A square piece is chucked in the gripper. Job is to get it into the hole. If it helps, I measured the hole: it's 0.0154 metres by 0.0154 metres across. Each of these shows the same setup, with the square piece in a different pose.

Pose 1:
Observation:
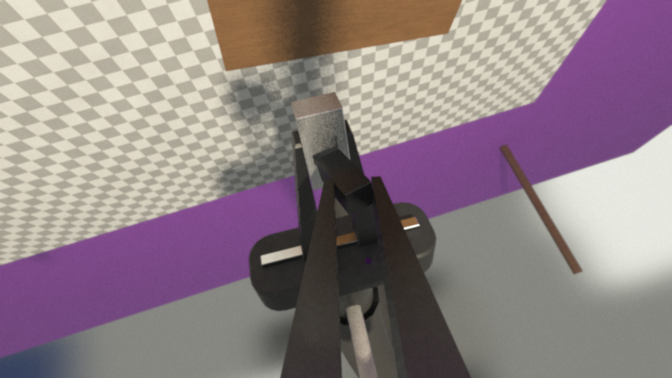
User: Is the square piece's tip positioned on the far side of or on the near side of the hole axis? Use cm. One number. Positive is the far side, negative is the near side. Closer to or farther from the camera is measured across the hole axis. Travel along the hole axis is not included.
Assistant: 0.47
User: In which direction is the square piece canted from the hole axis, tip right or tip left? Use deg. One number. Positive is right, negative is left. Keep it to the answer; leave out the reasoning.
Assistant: -14.3
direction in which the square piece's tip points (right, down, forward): [-0.44, -0.53, 0.73]

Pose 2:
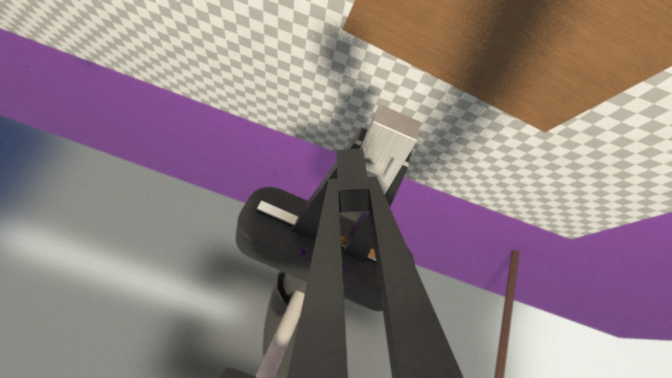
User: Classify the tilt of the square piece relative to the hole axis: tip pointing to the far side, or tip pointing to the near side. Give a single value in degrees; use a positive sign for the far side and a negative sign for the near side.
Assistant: 3.9
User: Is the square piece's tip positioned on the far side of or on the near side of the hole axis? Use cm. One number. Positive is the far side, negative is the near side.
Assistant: -0.06
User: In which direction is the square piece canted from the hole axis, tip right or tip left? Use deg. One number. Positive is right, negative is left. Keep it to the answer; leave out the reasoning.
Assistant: -15.5
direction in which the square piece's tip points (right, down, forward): [-0.03, -0.64, 0.77]

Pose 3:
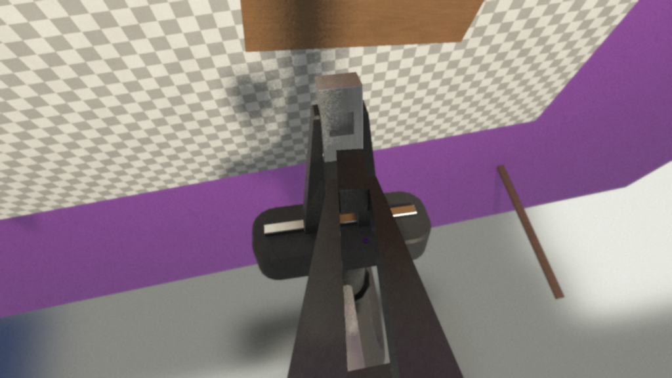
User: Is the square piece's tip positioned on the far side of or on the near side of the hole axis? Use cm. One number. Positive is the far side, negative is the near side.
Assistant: 0.63
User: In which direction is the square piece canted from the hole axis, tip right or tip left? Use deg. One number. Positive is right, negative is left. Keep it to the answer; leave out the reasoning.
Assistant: 6.7
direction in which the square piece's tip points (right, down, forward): [-0.03, -0.64, 0.77]

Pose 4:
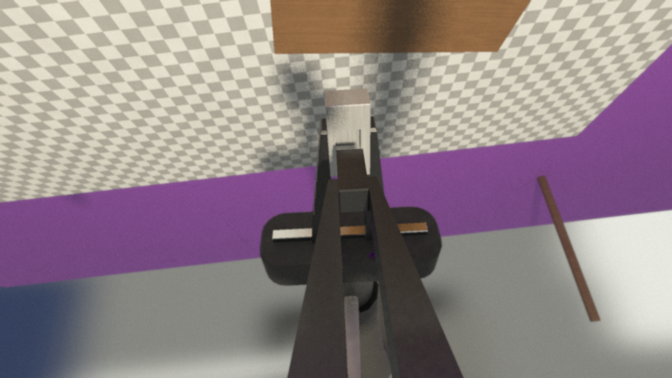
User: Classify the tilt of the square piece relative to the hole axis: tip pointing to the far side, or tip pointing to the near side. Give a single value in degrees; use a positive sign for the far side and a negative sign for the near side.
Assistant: 0.0
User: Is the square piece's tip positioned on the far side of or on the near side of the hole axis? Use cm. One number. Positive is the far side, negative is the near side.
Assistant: 0.00
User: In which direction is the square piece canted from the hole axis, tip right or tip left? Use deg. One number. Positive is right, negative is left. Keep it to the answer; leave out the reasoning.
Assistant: 0.0
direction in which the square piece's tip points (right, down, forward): [-0.03, -0.64, 0.77]

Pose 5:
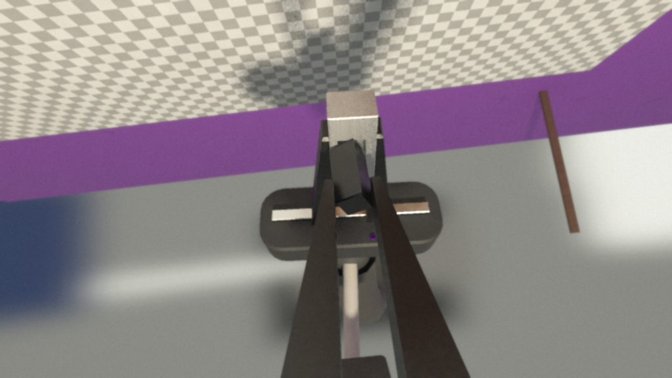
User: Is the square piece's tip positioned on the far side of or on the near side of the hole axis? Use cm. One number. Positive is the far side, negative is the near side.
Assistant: -0.06
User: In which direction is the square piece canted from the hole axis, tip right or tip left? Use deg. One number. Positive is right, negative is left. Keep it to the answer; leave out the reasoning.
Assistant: -2.6
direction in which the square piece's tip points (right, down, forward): [-0.09, -0.80, 0.59]

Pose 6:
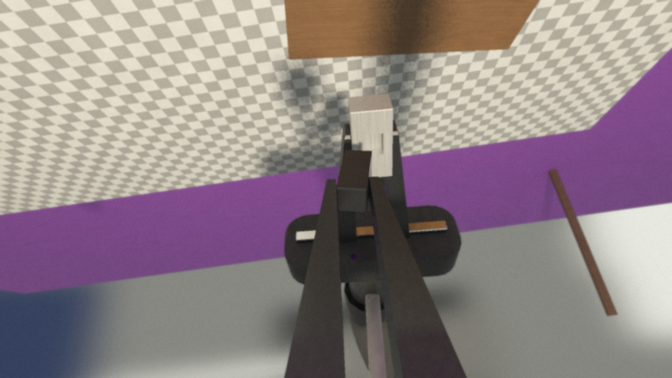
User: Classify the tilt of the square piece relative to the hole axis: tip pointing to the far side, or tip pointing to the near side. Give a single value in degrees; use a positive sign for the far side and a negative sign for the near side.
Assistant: 3.7
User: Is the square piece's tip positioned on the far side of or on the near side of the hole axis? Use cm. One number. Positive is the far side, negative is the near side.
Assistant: -0.77
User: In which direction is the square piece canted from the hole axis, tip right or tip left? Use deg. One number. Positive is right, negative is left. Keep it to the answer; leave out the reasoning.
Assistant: 9.6
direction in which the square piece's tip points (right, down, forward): [0.15, -0.61, 0.78]

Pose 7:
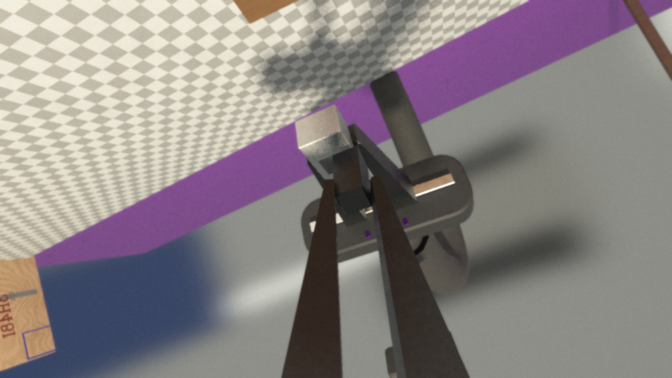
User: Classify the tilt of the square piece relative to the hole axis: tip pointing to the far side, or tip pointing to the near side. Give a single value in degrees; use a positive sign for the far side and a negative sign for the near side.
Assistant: 16.3
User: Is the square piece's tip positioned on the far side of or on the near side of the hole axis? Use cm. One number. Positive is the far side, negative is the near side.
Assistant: -0.84
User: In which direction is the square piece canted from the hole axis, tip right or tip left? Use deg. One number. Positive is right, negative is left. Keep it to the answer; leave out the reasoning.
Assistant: 4.7
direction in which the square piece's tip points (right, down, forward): [-0.03, -0.64, 0.77]

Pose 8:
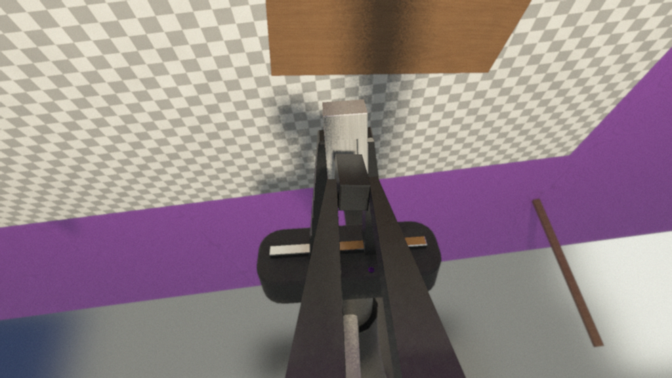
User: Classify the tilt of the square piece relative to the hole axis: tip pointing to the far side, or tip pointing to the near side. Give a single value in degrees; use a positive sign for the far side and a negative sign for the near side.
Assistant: 4.3
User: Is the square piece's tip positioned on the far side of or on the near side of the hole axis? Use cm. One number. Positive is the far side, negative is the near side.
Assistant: -0.02
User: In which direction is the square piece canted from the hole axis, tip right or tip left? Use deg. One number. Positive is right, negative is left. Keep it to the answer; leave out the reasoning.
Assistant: -1.6
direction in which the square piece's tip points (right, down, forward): [-0.06, -0.51, 0.86]
